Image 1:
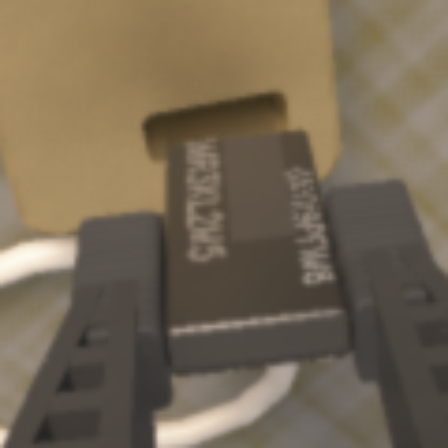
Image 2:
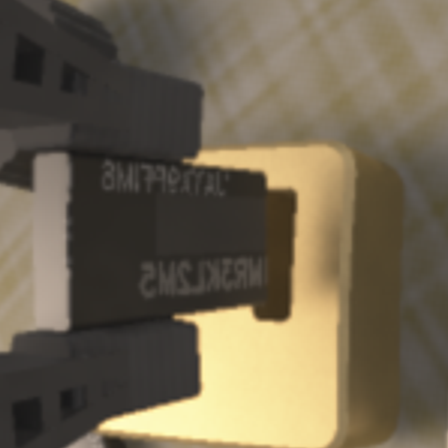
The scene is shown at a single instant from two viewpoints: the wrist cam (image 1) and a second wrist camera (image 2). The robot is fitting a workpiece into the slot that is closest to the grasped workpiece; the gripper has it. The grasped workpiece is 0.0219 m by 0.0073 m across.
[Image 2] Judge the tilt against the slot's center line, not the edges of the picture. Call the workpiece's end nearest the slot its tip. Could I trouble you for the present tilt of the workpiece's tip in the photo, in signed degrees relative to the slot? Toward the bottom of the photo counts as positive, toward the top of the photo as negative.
-7.3°
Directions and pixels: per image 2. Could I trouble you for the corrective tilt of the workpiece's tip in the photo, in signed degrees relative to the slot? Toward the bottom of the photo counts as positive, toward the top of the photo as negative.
+7.3°
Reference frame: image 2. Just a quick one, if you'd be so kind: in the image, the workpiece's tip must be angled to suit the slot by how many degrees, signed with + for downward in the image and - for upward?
+7.3°
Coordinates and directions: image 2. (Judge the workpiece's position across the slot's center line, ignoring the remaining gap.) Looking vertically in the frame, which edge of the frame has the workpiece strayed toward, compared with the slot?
The top edge
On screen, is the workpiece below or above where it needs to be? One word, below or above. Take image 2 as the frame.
above
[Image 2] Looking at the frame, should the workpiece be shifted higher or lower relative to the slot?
Lower
